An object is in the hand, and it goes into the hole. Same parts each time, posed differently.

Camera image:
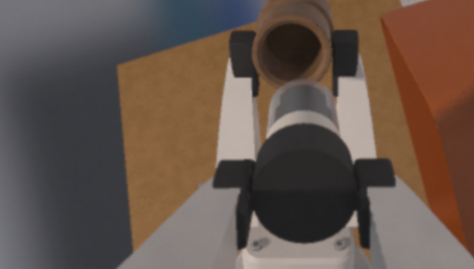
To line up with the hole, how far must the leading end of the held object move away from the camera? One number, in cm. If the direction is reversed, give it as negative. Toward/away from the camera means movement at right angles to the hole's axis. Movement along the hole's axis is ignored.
-0.96
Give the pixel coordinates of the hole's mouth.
(291, 54)

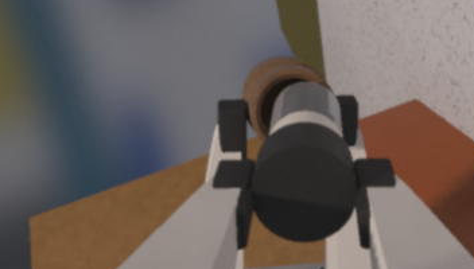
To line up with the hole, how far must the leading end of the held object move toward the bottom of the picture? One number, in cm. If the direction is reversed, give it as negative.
0.03
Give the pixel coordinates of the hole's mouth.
(294, 112)

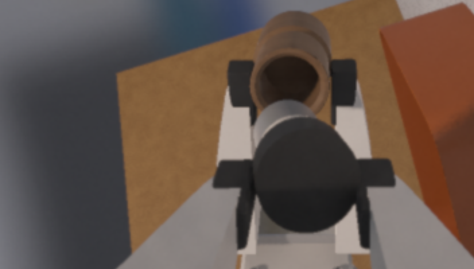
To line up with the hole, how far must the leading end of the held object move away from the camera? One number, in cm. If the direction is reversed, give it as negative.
-0.70
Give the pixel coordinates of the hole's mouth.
(289, 86)

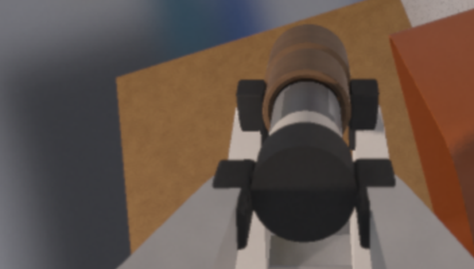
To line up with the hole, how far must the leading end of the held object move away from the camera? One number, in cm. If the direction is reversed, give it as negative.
0.00
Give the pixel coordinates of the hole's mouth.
(306, 111)

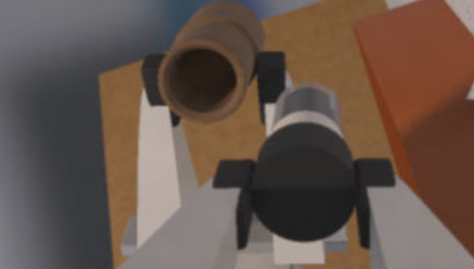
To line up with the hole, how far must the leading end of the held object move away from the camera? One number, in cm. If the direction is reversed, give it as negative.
-0.02
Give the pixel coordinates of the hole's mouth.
(202, 82)

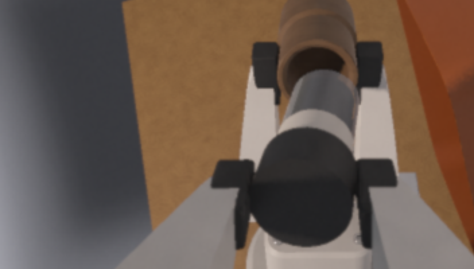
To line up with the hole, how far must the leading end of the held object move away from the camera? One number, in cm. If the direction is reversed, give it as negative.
0.32
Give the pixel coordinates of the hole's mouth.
(317, 77)

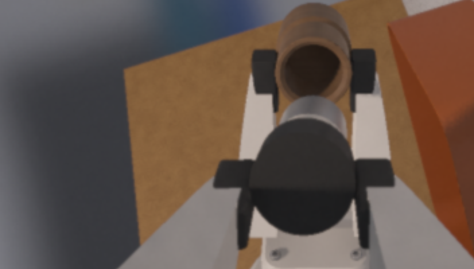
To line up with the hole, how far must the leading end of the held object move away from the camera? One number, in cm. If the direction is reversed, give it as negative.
-0.68
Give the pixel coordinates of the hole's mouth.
(313, 74)

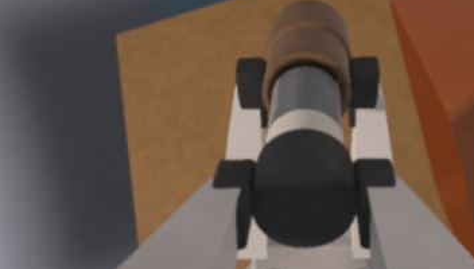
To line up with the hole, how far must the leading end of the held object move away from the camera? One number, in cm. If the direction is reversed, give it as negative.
0.01
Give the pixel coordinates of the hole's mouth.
(306, 93)
